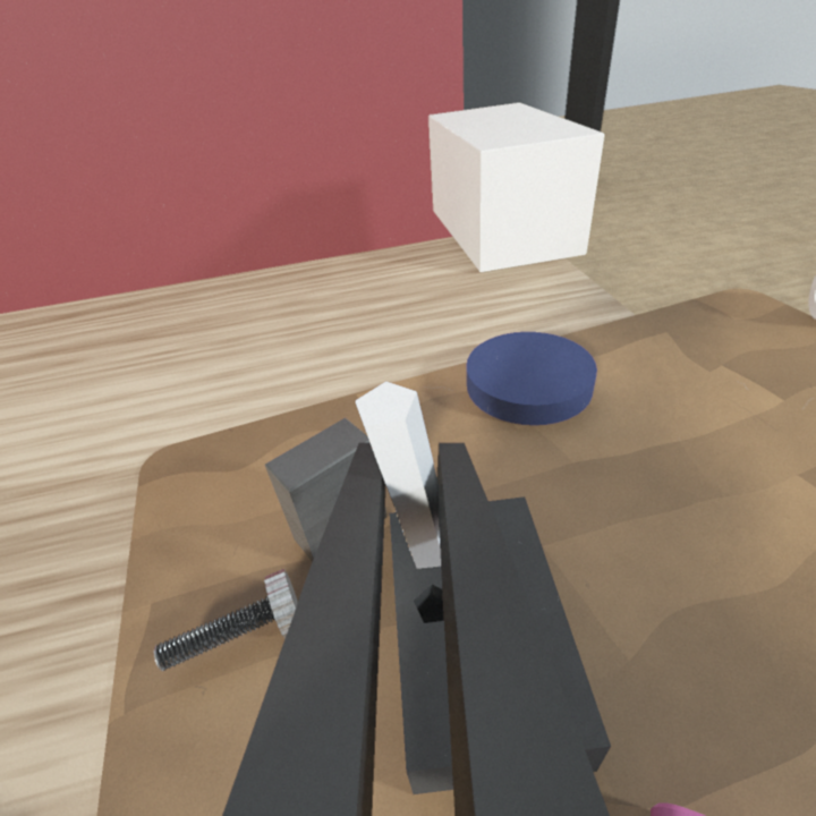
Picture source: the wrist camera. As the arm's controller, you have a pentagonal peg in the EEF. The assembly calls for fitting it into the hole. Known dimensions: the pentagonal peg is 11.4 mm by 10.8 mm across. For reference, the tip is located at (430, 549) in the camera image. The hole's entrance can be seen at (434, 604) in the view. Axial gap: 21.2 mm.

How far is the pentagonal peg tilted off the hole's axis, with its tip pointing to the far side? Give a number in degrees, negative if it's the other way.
4

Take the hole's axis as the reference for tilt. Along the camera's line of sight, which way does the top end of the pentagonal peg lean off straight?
Toward the camera

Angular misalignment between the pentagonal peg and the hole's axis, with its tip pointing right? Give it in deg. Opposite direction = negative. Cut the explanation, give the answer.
6

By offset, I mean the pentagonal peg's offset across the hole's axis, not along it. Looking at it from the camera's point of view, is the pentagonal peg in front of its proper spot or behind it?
behind

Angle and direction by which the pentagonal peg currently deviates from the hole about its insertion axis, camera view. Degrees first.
5° clockwise

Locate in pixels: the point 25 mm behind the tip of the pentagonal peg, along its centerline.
(412, 490)

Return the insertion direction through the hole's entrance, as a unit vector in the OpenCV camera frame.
[0.09, 0.77, 0.64]

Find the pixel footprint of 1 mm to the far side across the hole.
3.5

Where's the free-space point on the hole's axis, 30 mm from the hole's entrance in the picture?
(428, 539)

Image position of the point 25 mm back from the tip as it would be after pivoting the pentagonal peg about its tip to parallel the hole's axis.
(423, 483)

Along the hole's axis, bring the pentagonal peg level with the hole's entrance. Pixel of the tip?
(434, 593)
